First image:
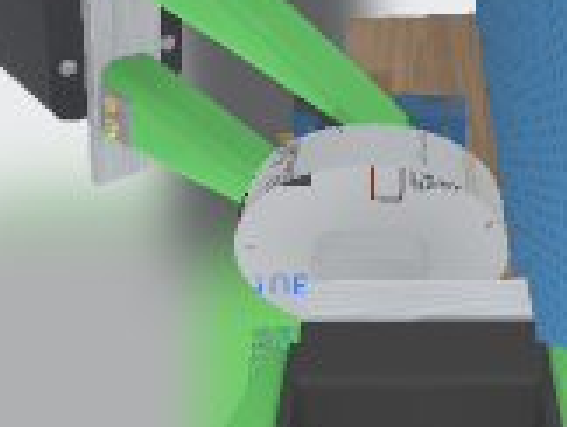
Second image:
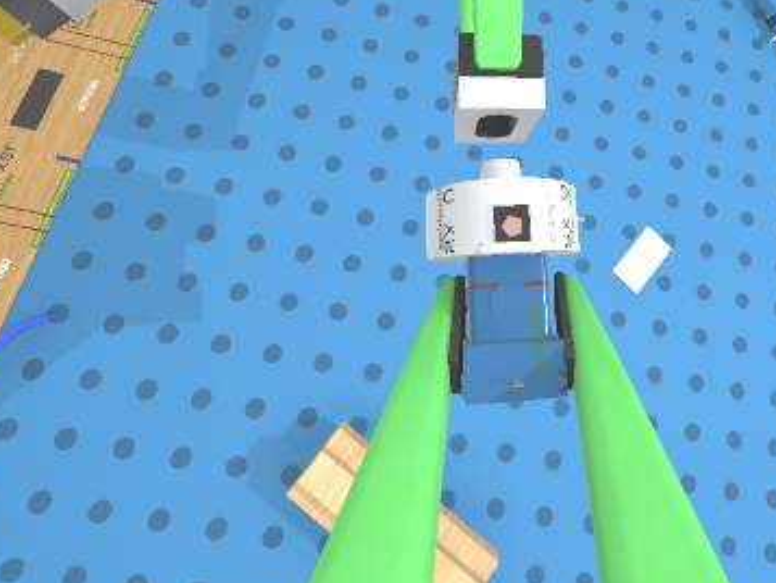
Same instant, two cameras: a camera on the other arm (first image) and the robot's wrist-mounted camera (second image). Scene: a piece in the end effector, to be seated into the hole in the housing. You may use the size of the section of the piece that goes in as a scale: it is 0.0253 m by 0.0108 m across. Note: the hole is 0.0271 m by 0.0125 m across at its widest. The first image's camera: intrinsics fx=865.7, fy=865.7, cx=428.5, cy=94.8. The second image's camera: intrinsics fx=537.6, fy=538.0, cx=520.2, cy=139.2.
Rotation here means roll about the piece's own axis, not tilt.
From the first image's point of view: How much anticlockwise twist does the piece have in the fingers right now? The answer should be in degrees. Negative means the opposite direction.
6
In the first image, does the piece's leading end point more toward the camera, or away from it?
toward
